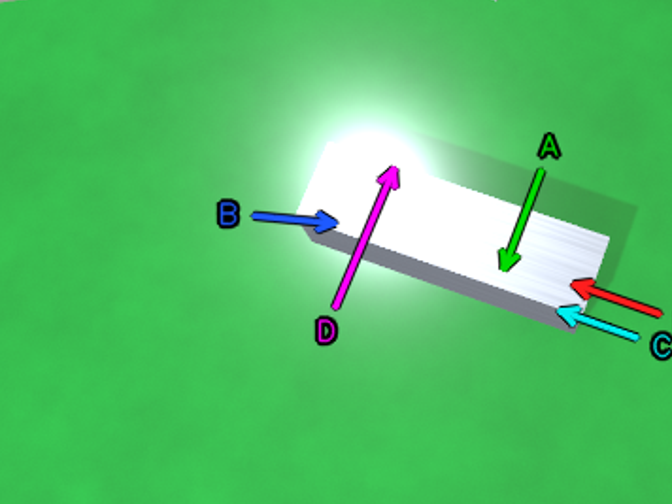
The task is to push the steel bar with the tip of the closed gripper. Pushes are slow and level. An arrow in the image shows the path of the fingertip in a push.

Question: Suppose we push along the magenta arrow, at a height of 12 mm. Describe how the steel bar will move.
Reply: It slides, and turns clockwise by about 40° (seen from above).

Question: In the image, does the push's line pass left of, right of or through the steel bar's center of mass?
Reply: Left of it

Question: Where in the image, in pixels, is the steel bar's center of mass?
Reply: (453, 239)

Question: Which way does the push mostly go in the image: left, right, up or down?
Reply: up
